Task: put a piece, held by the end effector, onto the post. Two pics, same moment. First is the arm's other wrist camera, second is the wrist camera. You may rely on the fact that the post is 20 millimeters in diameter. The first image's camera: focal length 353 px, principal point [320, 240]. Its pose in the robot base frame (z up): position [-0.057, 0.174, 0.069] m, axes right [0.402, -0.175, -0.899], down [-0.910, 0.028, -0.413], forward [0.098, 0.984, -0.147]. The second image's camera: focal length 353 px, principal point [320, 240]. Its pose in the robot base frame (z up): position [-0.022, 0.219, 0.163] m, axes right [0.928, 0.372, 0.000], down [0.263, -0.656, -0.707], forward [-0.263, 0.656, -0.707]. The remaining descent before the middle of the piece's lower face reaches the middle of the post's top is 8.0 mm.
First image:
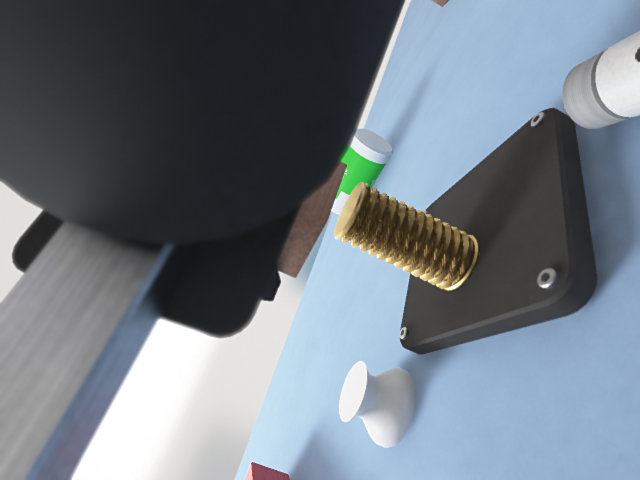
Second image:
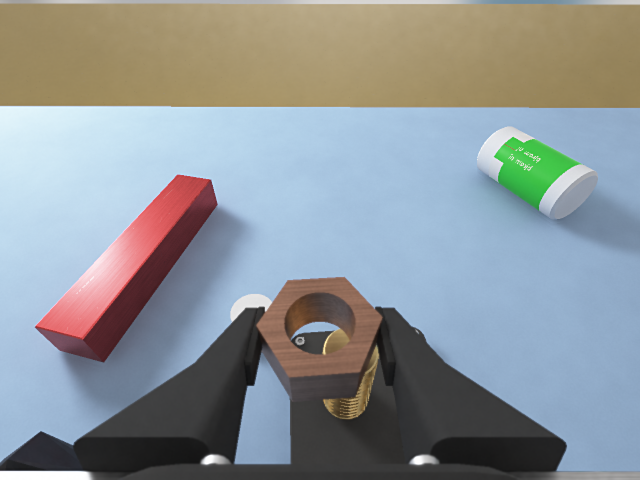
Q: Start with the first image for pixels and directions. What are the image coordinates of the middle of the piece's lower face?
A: [316, 221]
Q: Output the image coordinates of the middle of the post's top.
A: [347, 209]
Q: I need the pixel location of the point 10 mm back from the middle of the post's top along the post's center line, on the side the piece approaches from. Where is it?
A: [318, 195]
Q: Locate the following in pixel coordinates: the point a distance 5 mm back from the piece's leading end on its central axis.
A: [300, 214]
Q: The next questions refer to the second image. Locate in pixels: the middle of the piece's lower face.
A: [320, 349]
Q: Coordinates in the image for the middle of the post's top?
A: [350, 350]
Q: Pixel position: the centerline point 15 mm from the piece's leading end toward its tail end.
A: [320, 324]
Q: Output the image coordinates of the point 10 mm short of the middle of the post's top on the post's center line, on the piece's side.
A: [352, 335]
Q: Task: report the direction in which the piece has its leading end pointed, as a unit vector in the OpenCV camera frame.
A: [0.00, 0.71, 0.71]
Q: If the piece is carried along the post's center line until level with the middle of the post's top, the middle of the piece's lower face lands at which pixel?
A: [320, 361]
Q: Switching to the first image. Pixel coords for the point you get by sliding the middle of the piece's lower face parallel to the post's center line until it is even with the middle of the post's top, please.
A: [342, 233]
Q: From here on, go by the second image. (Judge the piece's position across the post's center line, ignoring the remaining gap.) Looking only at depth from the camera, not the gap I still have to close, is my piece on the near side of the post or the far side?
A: It's on the near side.
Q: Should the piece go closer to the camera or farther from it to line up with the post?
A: Farther
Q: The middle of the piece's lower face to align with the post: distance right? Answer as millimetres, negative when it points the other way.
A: 10
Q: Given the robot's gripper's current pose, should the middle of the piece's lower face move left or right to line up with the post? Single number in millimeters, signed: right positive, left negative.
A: 10
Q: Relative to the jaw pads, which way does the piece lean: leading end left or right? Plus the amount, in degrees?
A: 0°
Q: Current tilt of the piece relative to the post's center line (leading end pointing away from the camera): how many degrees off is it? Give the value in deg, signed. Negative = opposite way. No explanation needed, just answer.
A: 0
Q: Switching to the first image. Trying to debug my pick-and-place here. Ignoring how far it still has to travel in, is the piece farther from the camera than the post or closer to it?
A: Closer
